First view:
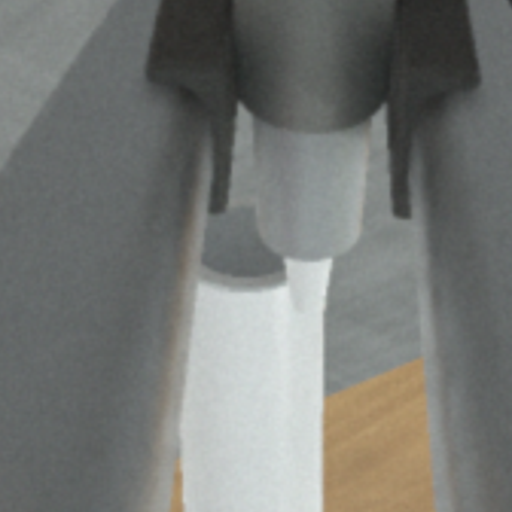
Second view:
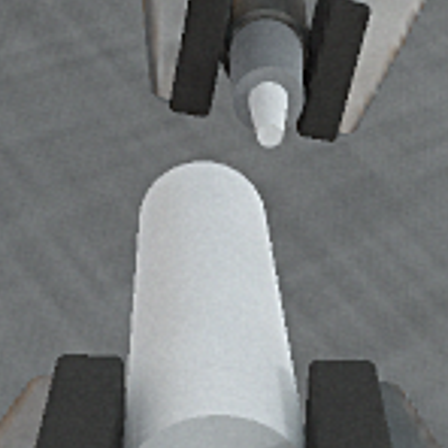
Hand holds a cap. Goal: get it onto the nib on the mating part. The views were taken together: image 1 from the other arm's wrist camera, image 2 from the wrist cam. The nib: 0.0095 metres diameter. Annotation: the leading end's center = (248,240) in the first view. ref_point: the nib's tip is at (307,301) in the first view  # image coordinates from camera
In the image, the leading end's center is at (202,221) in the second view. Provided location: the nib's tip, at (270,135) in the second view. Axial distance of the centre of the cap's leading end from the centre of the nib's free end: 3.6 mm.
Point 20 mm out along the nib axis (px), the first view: (304,446)
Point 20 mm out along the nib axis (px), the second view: (274,222)
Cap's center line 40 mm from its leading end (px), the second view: (211,387)
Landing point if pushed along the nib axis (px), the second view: (203,206)
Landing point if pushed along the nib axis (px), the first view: (248,212)

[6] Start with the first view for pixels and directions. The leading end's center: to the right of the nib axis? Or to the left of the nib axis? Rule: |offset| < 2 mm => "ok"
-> Left

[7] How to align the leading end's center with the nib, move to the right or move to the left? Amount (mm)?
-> Right, 5 mm

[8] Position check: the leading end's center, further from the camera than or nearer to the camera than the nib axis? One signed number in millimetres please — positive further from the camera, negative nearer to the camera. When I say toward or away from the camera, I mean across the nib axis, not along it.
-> 11

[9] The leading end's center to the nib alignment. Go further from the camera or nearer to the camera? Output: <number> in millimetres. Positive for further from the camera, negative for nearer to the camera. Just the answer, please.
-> -11

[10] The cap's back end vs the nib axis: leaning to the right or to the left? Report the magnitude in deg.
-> 0 degrees

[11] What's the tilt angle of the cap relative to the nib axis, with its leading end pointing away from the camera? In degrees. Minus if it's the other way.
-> 9

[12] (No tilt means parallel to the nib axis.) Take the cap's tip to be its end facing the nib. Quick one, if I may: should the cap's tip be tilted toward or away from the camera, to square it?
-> Toward

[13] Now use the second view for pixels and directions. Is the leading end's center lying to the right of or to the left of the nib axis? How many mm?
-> Left, 8 mm
